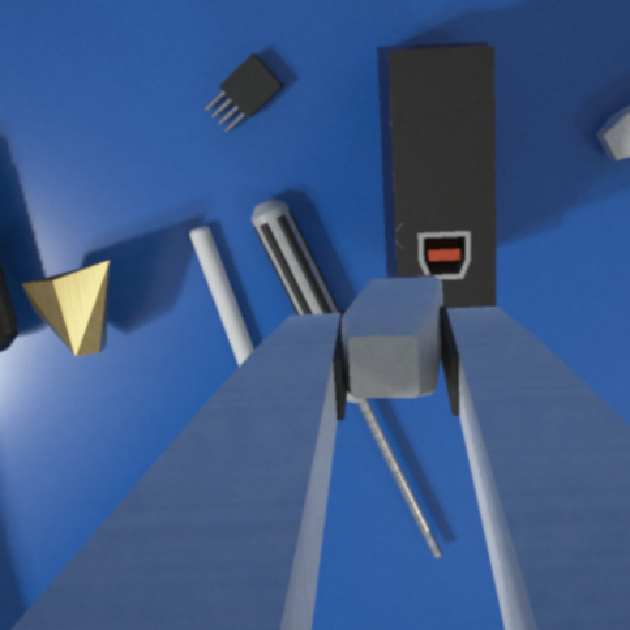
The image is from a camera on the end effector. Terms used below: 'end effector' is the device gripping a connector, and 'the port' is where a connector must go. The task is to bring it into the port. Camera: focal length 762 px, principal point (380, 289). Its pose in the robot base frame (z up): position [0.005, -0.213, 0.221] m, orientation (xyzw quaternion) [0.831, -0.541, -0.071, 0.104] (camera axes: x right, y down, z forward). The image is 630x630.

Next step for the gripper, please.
Swing the connector's tail end 6° right and 4° down in the image, pivoting on its tip. Move the connector 0.0077 m right and 0.0008 m up in the image. Then slide it straight in.
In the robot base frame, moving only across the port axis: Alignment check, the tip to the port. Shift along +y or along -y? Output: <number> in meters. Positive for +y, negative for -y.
-0.0067
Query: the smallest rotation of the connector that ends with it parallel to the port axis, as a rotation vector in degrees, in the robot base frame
[7, -1, 0]
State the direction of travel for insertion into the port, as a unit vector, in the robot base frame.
[0.00, 0.00, -1.00]
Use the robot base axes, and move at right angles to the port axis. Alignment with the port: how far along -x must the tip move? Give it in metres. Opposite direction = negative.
-0.0038
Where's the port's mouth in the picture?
(444, 255)
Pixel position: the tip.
(411, 296)
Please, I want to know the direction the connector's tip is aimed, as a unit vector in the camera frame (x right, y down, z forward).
[0.12, -0.18, 0.98]
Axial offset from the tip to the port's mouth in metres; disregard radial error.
Hard to tell when looking along the axis: roughly 0.0190 to 0.0350 m. A side view would settle it.
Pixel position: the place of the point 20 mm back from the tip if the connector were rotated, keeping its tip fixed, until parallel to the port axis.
(416, 332)
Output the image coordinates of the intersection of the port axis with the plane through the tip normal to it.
(457, 291)
